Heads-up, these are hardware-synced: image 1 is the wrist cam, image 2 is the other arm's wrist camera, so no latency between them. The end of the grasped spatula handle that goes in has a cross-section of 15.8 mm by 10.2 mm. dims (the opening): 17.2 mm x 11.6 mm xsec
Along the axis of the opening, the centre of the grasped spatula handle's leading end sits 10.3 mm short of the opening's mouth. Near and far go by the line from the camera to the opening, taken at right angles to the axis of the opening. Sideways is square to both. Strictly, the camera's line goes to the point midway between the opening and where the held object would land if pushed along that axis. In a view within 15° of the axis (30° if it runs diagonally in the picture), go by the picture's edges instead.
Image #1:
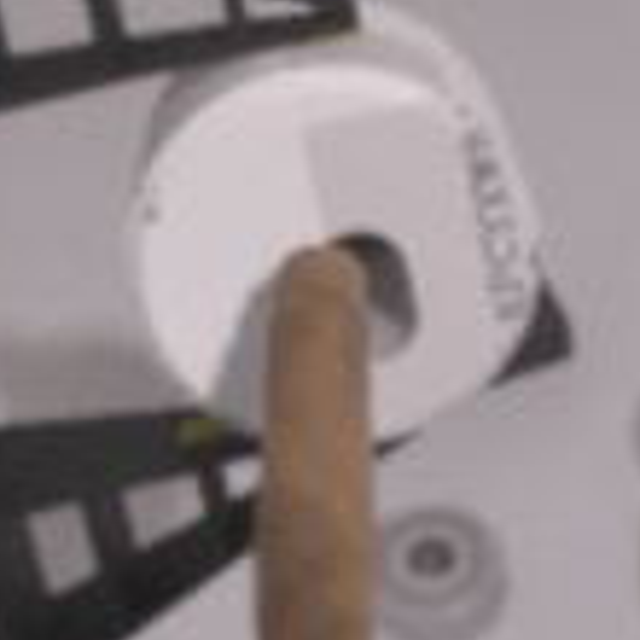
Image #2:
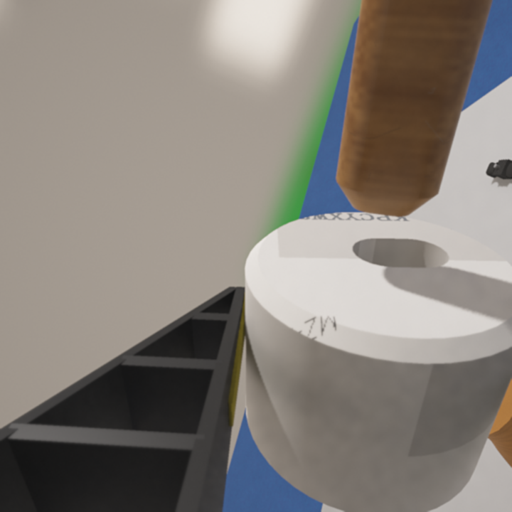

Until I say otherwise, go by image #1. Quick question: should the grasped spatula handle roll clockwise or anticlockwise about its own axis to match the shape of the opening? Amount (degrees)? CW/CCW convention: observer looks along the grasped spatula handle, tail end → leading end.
Anticlockwise, 12.6°
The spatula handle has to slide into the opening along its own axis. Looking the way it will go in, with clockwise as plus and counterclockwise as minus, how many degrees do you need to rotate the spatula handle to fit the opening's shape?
-12.6°
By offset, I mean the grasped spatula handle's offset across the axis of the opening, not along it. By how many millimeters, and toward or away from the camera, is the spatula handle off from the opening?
5 mm toward the camera.
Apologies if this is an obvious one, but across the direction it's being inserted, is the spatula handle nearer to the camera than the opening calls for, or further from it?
nearer
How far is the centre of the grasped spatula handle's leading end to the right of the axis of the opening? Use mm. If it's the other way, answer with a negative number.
-5
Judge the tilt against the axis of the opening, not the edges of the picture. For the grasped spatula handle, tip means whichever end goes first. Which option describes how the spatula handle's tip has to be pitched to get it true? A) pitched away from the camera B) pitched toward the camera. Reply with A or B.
A
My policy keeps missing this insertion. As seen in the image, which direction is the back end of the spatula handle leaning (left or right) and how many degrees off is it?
Left, 2.0 degrees
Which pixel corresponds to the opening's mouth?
(364, 298)
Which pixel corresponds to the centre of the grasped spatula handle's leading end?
(319, 294)
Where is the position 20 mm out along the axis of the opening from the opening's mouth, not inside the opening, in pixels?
(373, 372)
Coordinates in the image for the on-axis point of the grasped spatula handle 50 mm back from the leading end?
(315, 544)
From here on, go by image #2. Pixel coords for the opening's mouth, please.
(399, 251)
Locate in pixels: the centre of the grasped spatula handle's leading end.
(381, 207)
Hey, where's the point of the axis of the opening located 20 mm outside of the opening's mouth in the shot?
(421, 141)
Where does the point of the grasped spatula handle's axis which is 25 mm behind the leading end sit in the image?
(417, 33)
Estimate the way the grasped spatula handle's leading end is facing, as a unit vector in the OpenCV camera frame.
[-0.04, 0.86, 0.51]
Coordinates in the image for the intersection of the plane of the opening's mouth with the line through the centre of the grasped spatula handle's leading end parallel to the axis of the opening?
(372, 262)
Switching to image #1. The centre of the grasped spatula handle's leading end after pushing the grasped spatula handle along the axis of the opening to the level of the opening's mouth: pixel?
(317, 260)
